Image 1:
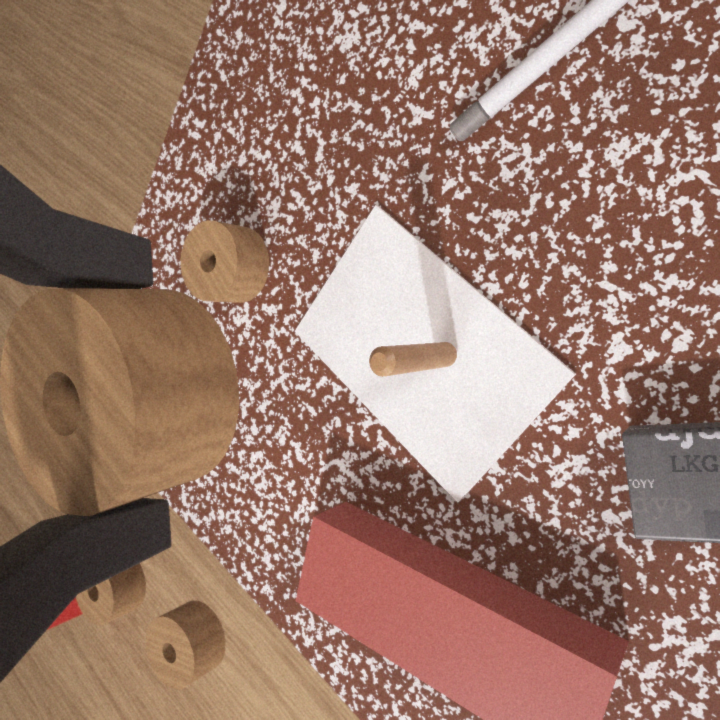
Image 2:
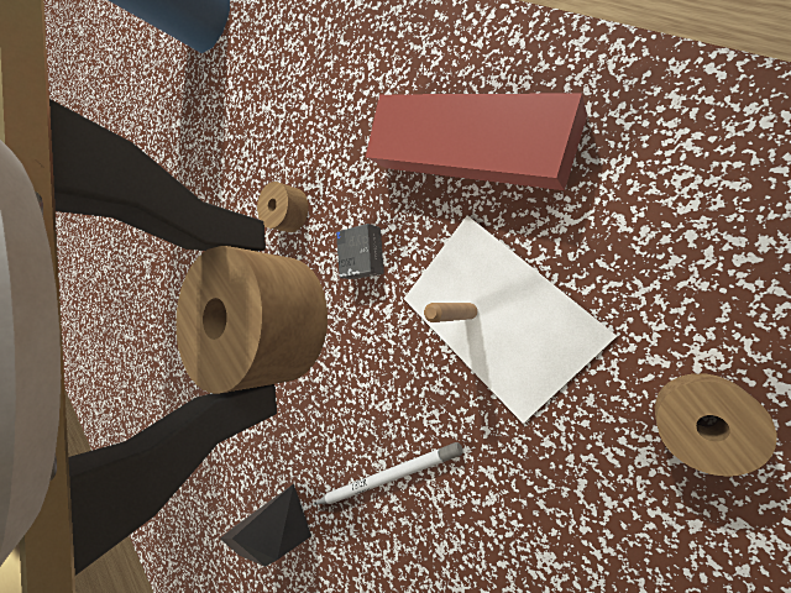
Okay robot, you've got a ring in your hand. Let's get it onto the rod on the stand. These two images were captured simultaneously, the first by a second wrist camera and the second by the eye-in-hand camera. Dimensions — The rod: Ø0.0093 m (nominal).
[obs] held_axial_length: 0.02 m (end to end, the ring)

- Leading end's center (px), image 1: [169, 386]
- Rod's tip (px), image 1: [378, 361]
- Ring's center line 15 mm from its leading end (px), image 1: [93, 398]
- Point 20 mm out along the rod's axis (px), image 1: [341, 365]
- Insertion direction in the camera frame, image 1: [0.54, -0.05, 0.84]
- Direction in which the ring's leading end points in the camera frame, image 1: [0.53, -0.10, 0.84]
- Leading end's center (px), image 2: [282, 319]
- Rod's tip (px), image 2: [430, 312]
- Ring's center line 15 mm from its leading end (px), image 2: [235, 318]
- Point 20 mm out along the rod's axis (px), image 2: [408, 313]
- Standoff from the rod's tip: 82 mm
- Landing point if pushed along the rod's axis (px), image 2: [422, 313]
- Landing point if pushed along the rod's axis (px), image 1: [392, 361]
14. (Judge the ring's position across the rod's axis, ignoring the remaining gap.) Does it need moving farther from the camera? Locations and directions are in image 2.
No.
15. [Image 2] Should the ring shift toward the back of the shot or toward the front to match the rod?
Toward the front
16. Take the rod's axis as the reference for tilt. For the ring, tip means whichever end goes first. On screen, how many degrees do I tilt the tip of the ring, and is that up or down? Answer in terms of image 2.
2°, up
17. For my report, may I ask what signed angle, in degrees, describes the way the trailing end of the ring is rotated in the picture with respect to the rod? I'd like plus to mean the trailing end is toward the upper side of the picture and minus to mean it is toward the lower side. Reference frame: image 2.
+2°
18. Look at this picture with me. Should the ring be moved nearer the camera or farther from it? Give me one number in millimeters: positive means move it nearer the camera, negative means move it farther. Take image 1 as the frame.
-5 mm
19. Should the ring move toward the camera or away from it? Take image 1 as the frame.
away
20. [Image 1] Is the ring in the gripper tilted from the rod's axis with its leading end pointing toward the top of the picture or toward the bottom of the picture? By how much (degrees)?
2° up
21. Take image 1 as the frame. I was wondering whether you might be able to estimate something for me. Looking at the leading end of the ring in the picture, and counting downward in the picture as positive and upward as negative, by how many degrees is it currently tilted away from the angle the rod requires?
-2°
